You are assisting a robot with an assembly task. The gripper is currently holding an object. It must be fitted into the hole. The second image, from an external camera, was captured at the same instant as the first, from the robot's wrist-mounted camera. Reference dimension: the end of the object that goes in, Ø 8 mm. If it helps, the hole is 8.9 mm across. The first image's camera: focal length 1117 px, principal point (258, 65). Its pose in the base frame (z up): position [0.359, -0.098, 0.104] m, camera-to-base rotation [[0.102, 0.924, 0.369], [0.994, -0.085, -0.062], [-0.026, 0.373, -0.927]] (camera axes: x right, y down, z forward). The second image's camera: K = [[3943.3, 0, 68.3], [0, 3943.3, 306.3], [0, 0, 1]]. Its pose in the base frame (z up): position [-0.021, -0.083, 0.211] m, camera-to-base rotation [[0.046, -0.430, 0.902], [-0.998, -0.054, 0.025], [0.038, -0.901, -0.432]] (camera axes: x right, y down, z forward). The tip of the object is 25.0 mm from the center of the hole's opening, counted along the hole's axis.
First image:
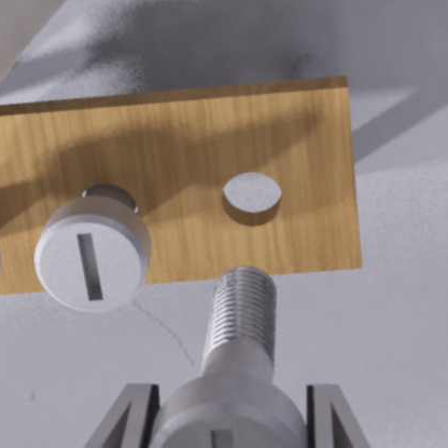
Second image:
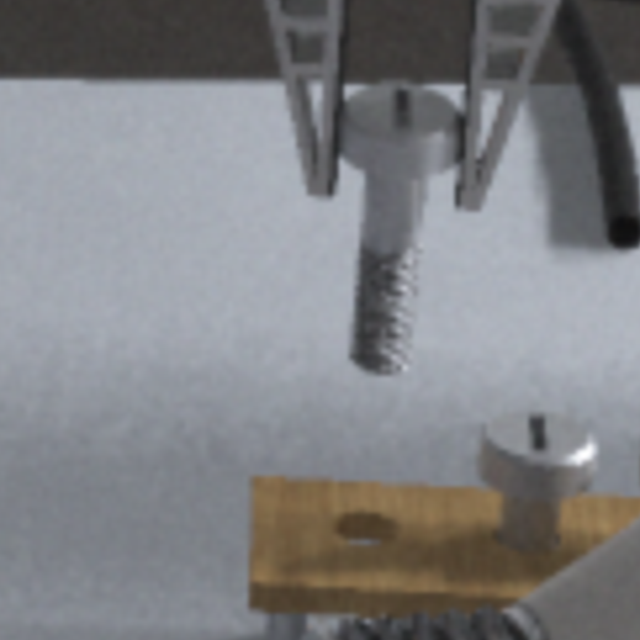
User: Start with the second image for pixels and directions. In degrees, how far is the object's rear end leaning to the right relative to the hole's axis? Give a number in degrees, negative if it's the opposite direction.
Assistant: 0.3
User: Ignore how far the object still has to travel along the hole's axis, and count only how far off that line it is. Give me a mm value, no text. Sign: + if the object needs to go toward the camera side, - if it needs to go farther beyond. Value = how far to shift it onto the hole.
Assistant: -1
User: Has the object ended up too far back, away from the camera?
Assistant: No
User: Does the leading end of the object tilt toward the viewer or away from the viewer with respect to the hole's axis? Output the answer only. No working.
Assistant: away
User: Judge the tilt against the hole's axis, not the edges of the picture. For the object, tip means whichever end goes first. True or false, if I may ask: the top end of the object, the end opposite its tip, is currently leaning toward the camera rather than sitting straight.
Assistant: True
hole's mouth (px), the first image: (252, 199)
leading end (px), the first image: (245, 293)
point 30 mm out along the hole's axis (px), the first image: (244, 321)
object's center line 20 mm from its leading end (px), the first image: (236, 380)
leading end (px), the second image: (379, 359)
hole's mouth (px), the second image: (366, 527)
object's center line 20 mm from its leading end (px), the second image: (391, 226)
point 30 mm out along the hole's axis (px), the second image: (382, 322)
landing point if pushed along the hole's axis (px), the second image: (366, 529)
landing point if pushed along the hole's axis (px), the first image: (252, 196)
